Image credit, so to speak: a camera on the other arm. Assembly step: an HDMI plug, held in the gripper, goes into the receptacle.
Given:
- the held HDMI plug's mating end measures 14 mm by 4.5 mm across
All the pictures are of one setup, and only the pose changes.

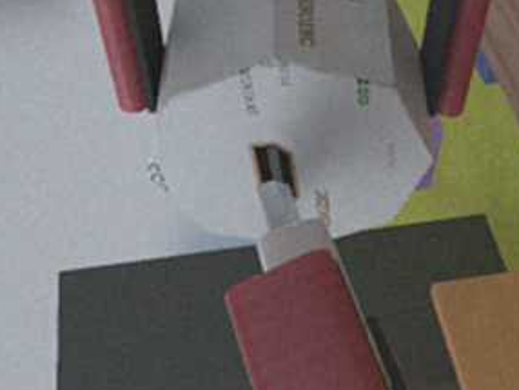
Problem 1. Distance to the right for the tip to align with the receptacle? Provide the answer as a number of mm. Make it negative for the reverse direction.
-0.1
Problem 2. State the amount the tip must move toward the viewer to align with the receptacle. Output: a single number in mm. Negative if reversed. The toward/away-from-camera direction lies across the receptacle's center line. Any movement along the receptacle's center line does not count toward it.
1.7
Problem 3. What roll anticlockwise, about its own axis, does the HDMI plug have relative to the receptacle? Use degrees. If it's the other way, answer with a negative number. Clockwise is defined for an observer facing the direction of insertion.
0
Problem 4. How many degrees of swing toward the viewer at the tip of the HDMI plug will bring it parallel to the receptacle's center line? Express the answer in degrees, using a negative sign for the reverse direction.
-2
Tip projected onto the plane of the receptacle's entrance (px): [277, 184]

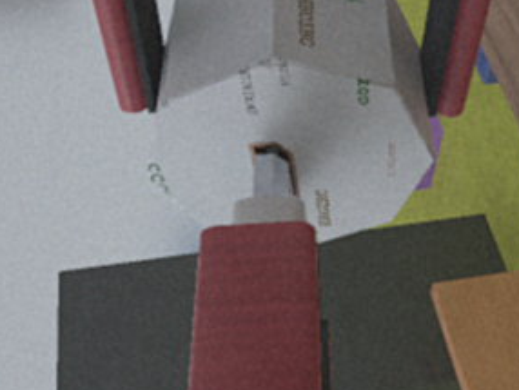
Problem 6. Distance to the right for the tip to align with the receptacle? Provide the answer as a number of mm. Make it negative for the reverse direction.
0.0
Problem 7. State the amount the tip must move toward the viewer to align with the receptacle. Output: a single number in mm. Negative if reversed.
0.0
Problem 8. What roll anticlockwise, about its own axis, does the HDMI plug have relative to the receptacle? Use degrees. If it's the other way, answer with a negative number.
0
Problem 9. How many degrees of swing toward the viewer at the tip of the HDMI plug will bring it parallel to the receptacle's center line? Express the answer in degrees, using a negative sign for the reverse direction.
0
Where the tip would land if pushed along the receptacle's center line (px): [276, 177]

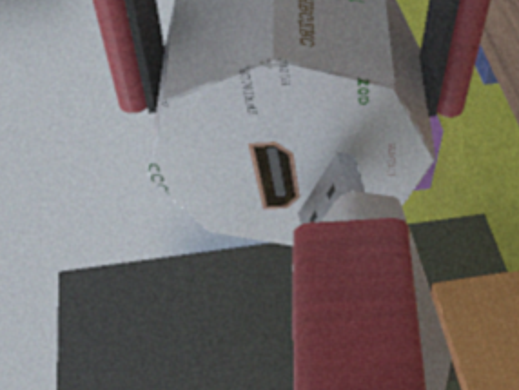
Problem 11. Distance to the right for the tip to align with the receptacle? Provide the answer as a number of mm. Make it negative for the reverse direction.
-7.8
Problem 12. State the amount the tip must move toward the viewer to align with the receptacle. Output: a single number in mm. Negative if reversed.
0.2
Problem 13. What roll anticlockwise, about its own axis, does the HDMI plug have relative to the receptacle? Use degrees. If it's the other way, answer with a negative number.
-29
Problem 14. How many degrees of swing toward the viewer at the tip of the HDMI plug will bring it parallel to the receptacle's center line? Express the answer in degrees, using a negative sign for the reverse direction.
0
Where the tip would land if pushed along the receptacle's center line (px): [329, 177]

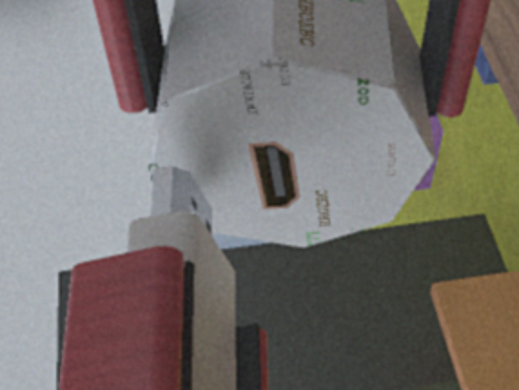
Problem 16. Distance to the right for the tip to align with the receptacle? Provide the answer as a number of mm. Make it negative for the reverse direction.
12.8
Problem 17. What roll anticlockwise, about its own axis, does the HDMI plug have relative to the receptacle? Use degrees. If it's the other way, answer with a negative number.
7
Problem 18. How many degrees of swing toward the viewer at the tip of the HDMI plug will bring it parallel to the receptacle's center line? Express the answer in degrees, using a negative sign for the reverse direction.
-4
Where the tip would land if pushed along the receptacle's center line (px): [188, 174]

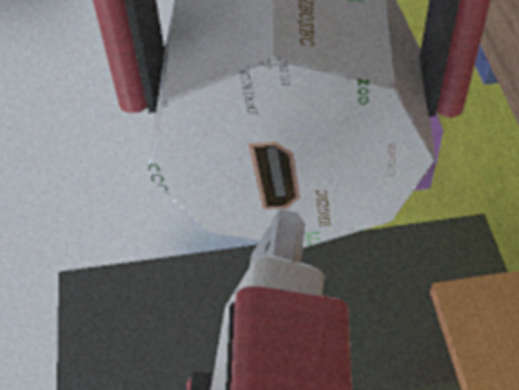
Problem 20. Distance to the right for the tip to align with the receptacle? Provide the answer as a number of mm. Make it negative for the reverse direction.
-0.6
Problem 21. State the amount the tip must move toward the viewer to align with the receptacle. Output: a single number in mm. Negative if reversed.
3.2
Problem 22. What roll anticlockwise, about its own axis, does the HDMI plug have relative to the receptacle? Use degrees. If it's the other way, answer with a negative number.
-24
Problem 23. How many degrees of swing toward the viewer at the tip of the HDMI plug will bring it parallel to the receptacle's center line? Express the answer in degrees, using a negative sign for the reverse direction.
-2
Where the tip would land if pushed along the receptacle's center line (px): [280, 190]

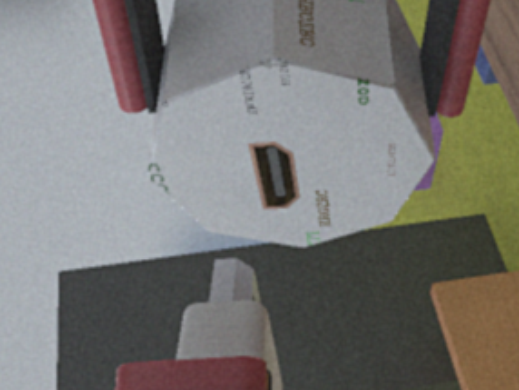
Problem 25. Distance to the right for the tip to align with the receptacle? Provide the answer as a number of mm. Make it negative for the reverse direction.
4.4
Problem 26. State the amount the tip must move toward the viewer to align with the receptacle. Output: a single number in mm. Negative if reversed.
-1.1
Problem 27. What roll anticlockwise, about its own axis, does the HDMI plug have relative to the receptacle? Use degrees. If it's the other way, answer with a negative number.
0
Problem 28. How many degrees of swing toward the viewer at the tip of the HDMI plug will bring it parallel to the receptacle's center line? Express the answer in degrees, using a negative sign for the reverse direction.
12
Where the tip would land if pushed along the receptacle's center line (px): [246, 171]

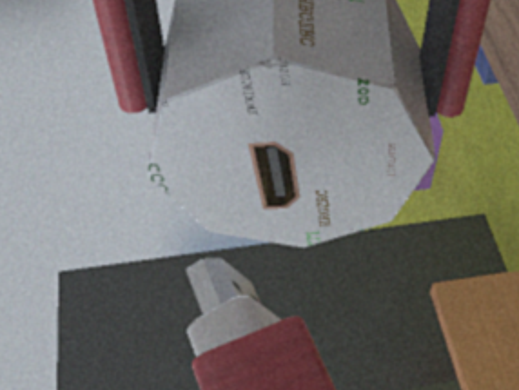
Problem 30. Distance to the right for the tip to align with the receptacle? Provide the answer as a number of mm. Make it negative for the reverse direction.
7.3
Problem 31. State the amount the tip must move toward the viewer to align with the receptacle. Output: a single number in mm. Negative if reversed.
6.5
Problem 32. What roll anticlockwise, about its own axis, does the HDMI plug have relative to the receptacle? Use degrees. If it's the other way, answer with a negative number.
18
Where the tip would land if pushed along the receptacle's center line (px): [227, 201]

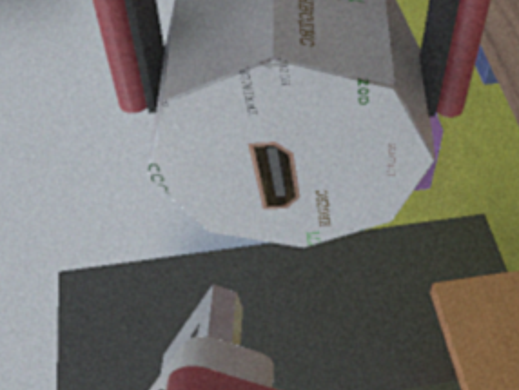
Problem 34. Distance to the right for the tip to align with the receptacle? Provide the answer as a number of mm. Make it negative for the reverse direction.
8.3
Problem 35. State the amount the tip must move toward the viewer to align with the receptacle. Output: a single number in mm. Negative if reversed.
-8.8
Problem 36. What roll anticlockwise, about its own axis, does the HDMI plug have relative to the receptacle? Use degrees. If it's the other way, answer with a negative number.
-34
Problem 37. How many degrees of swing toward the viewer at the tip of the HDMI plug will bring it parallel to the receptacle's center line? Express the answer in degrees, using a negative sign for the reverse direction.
13
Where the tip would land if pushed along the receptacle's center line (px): [218, 133]
